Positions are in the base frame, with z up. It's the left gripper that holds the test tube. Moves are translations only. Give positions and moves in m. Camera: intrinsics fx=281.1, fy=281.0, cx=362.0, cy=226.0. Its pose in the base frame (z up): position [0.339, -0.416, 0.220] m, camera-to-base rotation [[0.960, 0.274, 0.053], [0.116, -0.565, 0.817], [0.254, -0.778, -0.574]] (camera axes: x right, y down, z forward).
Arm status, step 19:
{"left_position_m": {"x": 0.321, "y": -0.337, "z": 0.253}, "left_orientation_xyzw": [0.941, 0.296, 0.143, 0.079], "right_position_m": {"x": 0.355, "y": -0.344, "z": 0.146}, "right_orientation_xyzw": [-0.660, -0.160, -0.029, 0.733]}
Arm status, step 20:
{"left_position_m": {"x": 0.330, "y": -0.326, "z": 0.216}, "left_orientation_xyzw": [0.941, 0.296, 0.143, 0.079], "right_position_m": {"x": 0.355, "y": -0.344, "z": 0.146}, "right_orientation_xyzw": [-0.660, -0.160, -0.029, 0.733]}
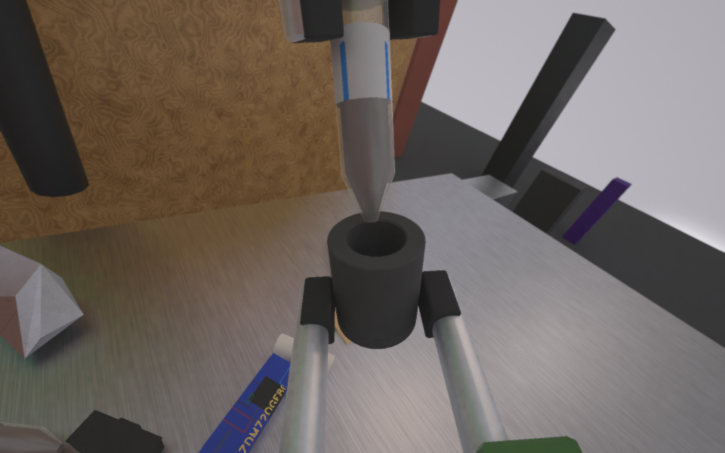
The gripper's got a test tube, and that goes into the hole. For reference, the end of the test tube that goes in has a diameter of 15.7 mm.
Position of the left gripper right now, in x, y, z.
{"x": 0.330, "y": -0.326, "z": 0.216}
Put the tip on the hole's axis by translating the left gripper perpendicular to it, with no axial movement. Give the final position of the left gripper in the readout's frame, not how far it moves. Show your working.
Now at {"x": 0.330, "y": -0.326, "z": 0.216}
Move by {"x": 0.001, "y": -0.001, "z": 0.000}
x: 0.330 + 0.001 = 0.331
y: -0.326 - 0.001 = -0.327
z: 0.216 + 0.000 = 0.216
Final answer: {"x": 0.331, "y": -0.327, "z": 0.216}
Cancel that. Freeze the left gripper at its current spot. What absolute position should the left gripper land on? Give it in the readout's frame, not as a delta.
{"x": 0.330, "y": -0.326, "z": 0.216}
